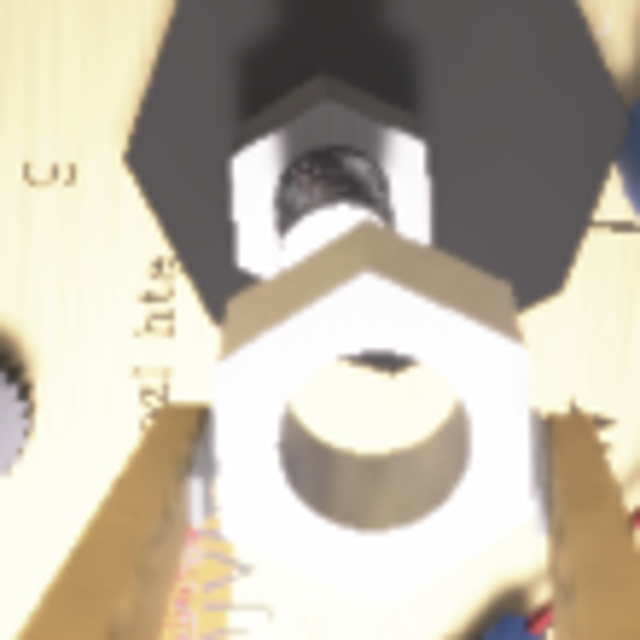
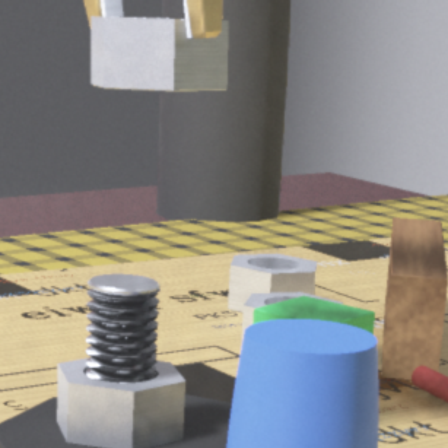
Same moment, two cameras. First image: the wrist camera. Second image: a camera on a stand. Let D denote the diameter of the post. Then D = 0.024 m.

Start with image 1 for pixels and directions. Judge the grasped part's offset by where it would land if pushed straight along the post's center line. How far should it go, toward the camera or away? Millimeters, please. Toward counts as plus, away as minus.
-10.1 mm
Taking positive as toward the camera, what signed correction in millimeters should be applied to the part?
-10.1 mm
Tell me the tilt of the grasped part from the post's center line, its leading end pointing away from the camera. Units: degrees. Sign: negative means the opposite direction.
2
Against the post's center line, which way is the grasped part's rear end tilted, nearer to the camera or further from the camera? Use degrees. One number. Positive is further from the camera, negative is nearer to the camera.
-2
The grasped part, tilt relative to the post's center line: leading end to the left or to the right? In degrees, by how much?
4° right
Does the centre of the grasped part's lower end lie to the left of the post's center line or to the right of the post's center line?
right
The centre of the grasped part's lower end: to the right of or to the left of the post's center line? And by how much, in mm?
2.6 mm right
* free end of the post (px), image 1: (340, 264)
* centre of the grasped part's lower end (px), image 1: (374, 367)
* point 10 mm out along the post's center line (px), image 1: (344, 287)
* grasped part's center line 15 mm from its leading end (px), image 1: (375, 421)
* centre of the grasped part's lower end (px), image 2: (158, 87)
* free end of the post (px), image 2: (123, 281)
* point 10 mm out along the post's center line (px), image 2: (124, 250)
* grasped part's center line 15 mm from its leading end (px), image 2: (158, 36)
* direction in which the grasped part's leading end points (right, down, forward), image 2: [-0.03, 0.95, 0.32]
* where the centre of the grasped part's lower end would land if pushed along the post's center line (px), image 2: (151, 278)
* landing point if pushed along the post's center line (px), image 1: (347, 209)
